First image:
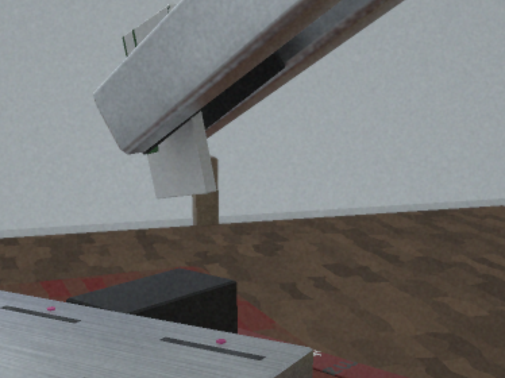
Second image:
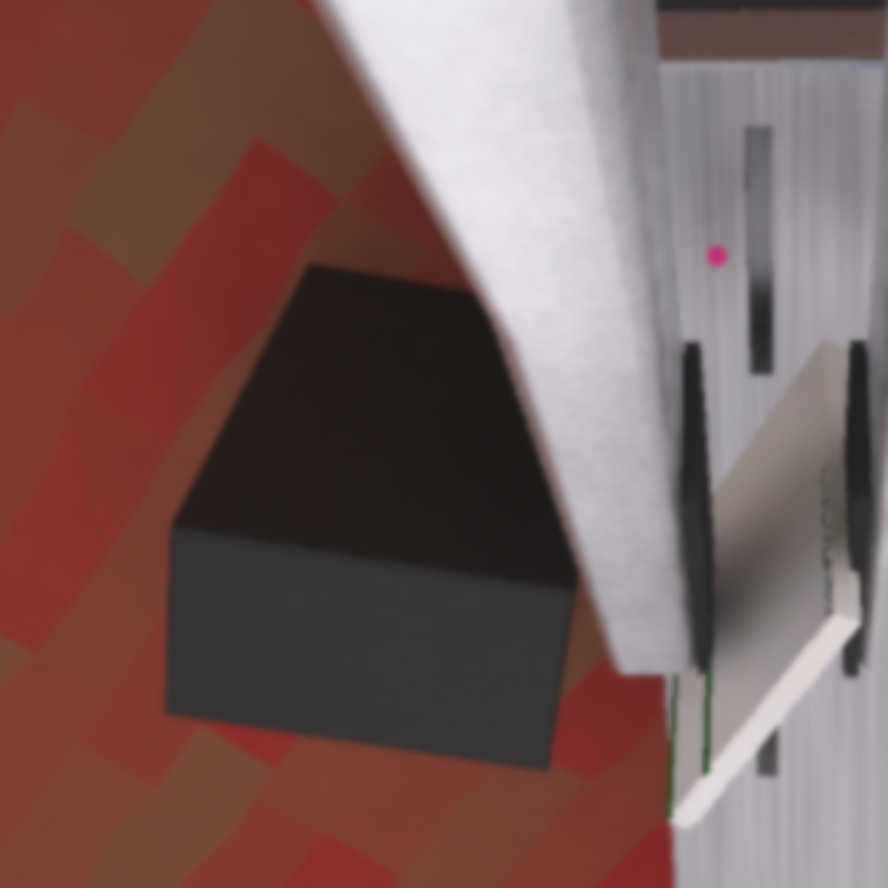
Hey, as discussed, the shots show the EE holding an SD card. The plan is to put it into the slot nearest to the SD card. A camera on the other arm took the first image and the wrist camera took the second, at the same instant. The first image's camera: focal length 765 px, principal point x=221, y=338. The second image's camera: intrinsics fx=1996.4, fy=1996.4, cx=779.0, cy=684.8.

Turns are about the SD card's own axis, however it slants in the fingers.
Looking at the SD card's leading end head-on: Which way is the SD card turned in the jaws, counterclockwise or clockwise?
Counterclockwise
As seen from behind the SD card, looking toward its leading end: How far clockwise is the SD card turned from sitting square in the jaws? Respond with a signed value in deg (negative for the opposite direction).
30
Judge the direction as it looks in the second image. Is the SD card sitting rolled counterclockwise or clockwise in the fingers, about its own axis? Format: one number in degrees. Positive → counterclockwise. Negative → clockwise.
-30
